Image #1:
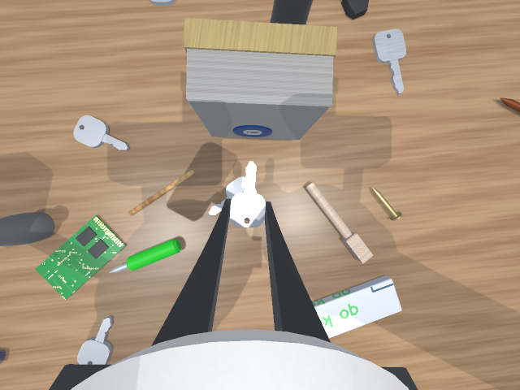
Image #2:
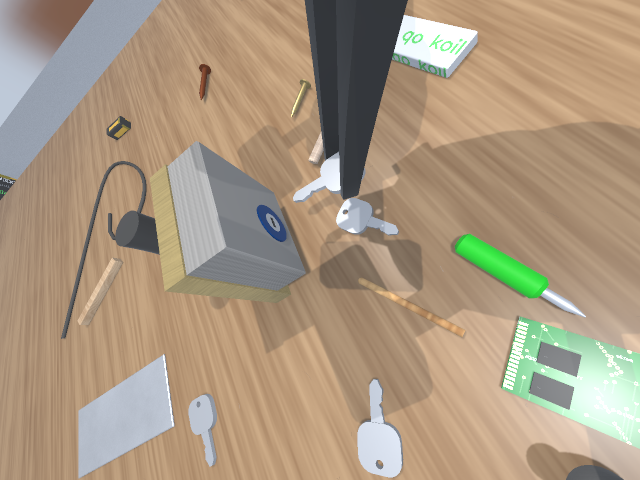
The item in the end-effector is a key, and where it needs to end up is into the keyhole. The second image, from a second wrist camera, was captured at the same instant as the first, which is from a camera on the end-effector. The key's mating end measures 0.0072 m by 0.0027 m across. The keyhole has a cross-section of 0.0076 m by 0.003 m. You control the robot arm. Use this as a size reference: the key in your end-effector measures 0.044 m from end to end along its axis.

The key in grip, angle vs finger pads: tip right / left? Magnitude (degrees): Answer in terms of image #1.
0°
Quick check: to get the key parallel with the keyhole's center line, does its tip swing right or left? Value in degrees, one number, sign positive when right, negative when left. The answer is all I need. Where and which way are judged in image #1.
-3
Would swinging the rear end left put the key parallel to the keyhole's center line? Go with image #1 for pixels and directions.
No
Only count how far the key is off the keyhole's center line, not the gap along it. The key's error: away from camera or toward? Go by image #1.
Toward the camera.
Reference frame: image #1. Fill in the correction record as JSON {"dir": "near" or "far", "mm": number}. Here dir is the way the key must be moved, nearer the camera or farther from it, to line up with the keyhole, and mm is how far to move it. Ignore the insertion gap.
{"dir": "far", "mm": 6}
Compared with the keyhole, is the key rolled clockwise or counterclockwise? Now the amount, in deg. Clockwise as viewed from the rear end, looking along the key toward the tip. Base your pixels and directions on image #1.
Unclear from this view: somewhere between 28° clockwise and 3° counterclockwise. A closer look or another angle would help.
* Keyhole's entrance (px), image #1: (252, 132)
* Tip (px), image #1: (251, 161)
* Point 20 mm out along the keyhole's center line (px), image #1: (252, 161)
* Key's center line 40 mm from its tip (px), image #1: (246, 221)
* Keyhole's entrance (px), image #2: (273, 222)
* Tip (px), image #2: (294, 200)
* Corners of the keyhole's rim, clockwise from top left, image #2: (270, 217), (272, 218), (276, 228), (273, 226)
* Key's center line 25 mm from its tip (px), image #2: (330, 178)
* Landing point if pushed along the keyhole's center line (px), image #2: (267, 219)
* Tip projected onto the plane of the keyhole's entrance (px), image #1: (251, 129)
